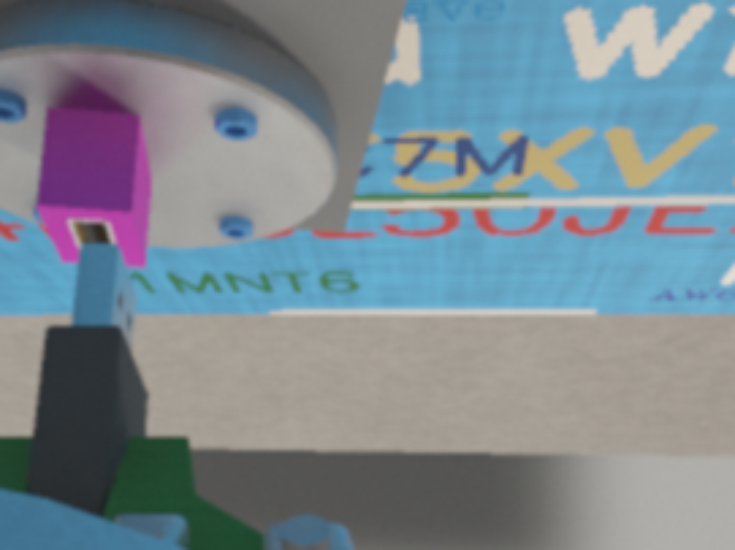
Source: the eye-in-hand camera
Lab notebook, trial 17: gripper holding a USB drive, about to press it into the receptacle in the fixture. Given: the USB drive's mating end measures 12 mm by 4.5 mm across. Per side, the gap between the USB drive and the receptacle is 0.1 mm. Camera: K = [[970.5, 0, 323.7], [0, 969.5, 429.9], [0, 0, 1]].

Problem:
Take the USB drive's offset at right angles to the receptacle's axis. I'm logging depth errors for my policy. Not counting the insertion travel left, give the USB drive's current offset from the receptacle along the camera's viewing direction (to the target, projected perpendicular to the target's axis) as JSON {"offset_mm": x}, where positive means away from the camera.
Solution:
{"offset_mm": -22}

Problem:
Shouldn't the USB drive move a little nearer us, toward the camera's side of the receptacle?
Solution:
No

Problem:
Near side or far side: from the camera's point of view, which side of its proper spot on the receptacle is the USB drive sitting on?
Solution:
Near side

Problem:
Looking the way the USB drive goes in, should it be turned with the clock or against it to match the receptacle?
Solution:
With it

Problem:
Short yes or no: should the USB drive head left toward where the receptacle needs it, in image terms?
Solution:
Yes

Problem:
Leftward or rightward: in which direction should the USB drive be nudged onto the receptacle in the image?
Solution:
Leftward

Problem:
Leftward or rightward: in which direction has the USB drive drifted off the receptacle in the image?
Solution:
Rightward

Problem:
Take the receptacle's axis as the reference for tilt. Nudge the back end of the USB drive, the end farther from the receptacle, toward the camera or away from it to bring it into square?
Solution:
Away from it
